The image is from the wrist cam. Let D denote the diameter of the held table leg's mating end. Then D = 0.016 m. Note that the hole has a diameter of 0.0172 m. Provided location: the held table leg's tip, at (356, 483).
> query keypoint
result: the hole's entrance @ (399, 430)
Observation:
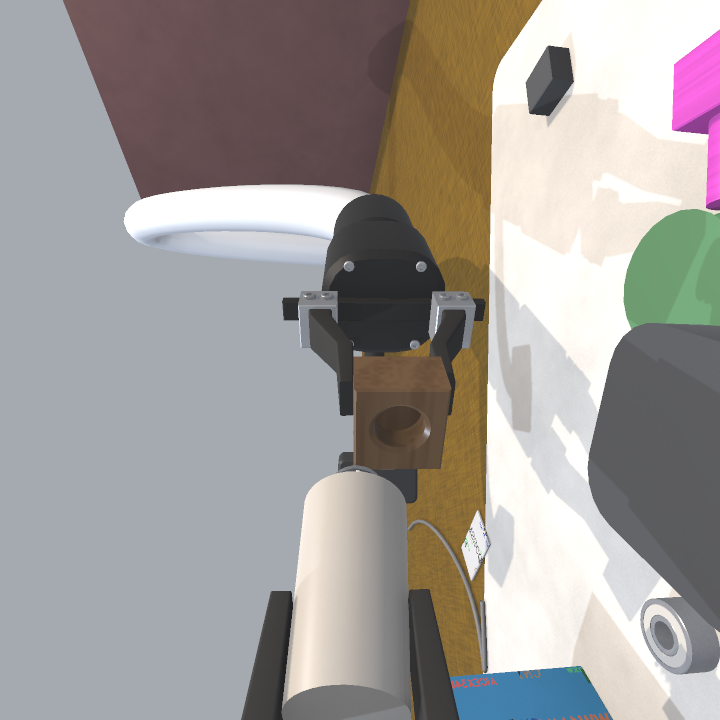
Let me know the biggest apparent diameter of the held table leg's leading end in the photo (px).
47
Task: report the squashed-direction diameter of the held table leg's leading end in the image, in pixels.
34
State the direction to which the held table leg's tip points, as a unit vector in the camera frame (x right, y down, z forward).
[0.02, -0.52, 0.86]
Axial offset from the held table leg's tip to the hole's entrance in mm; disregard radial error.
14.7 mm
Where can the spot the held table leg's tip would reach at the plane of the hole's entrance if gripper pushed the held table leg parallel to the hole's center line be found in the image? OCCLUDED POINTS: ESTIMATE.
(356, 451)
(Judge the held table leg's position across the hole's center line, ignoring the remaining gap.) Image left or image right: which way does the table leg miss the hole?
Image left
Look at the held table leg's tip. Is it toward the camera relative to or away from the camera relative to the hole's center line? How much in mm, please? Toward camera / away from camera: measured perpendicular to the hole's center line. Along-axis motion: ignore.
7.6 mm away
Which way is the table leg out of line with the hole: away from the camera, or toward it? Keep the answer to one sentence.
It is out of line away from the camera.
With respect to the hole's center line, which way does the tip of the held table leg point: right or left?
right
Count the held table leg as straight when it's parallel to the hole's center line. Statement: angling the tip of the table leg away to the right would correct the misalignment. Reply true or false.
false
